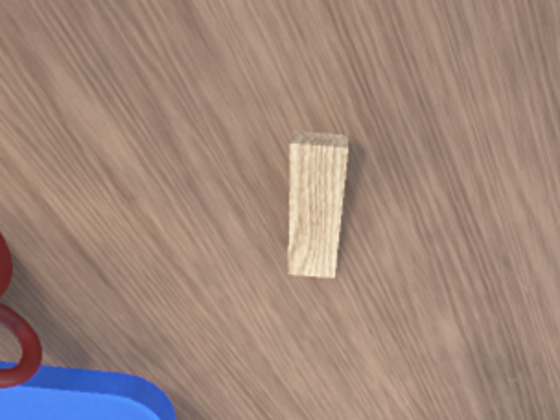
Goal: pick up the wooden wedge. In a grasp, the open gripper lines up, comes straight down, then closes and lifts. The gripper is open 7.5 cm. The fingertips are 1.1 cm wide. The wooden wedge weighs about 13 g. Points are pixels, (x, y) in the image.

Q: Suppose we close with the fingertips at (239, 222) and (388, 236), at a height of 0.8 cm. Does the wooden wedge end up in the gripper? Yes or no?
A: Yes
